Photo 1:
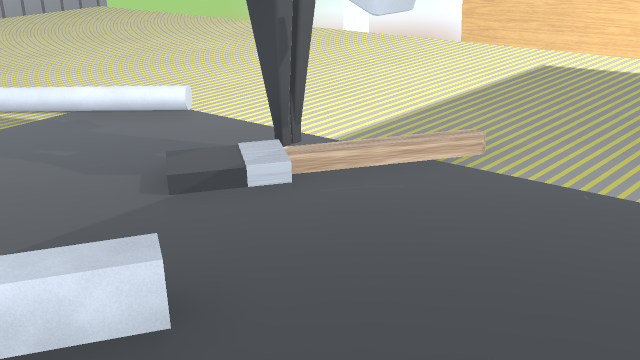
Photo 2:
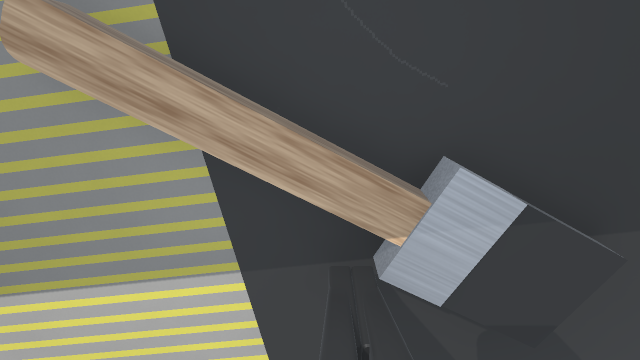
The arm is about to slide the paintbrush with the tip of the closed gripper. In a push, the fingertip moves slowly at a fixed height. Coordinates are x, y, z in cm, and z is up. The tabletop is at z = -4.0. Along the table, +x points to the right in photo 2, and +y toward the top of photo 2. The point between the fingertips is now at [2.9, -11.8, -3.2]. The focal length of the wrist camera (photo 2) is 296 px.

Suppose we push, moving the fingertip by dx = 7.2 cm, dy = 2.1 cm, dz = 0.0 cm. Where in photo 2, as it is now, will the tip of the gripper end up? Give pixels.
[563, 227]

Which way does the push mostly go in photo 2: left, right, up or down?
right

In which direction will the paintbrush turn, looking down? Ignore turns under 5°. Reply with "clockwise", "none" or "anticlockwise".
anticlockwise
